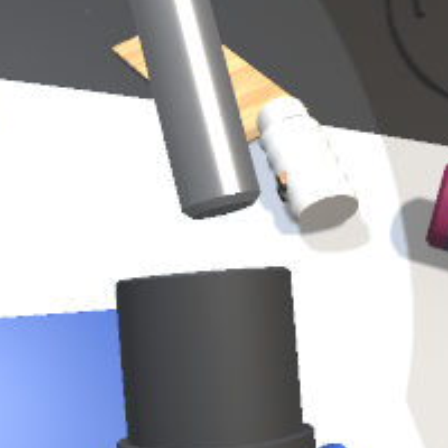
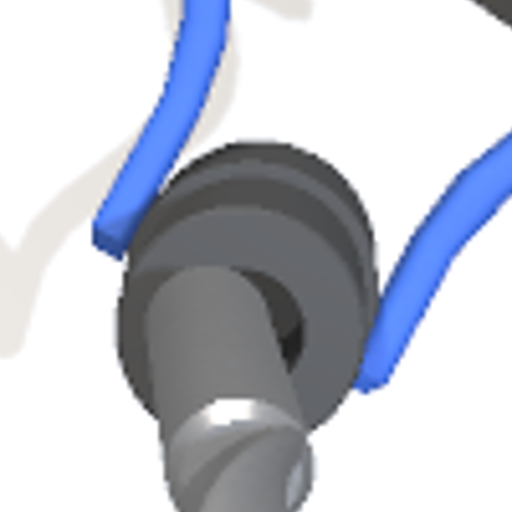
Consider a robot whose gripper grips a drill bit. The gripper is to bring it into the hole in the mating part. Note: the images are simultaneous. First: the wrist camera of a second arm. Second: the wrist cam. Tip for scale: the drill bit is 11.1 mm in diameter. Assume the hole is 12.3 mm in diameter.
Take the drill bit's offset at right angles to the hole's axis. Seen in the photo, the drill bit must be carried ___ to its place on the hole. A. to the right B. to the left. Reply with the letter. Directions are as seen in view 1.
B
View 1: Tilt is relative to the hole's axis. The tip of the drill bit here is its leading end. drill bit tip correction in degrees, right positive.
-9
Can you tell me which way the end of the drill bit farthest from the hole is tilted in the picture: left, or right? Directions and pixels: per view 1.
Left
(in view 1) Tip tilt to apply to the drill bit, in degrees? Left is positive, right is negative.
+9°
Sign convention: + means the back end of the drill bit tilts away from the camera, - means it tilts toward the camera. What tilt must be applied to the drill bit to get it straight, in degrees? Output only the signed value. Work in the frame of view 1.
-2
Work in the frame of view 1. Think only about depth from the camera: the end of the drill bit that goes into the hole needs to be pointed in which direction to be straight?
Away from the camera
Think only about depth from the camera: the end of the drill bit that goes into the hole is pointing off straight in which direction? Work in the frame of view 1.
Toward the camera
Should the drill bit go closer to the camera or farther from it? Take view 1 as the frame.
Farther
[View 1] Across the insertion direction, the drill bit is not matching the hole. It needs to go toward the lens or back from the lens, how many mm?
Back from the lens, 1.4 mm.
